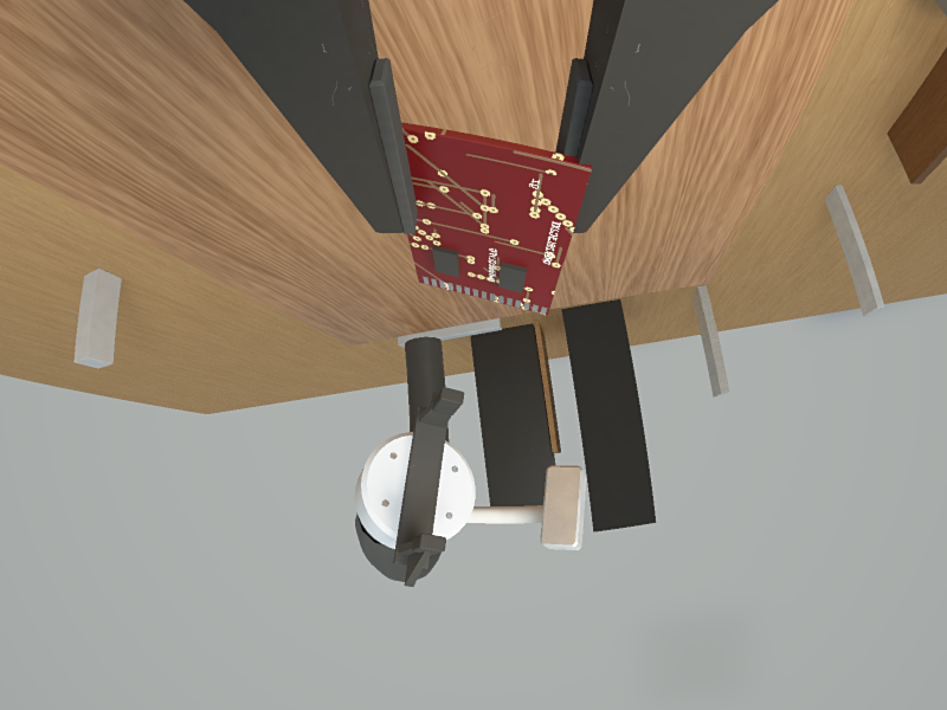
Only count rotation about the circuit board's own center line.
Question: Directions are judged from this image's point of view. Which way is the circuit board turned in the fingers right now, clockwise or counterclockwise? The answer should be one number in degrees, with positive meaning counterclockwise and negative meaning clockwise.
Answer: -16
